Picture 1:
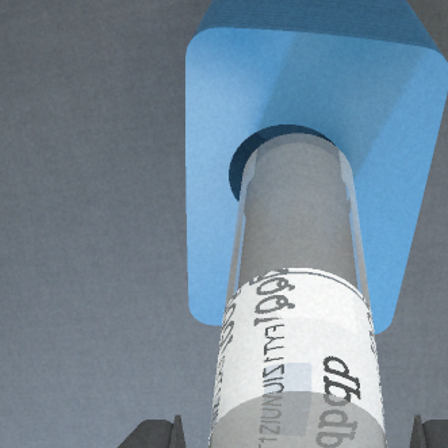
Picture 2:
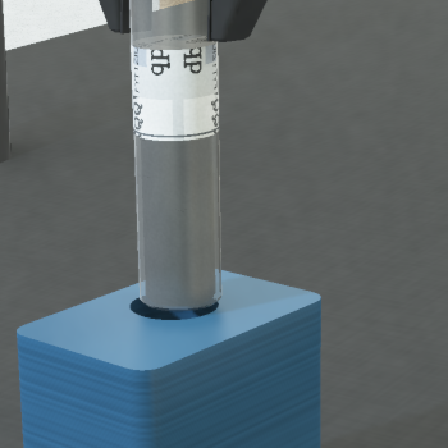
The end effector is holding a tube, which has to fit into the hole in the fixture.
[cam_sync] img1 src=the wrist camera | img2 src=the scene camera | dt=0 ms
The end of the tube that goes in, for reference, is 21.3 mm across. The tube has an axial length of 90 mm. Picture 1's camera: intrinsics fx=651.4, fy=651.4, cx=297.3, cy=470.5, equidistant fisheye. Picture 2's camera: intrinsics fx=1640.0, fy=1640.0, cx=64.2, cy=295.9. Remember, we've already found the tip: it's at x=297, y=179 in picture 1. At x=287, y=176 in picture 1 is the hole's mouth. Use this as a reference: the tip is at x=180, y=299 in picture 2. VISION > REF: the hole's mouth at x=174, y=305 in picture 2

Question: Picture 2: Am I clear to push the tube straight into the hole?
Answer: Not yet. Move the tube 2 mm left and 1 mm farther from the camera. Then push it straight in.
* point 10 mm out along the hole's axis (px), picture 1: x=286, y=201
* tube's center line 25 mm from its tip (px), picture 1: x=297, y=250
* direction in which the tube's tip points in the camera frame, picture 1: [0.00, -0.81, 0.59]
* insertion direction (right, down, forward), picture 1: [0.00, -0.81, 0.59]
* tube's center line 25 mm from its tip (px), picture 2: x=178, y=206
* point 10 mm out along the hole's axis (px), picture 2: x=173, y=268
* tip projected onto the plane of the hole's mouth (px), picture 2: x=180, y=306
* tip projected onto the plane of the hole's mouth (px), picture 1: x=297, y=175
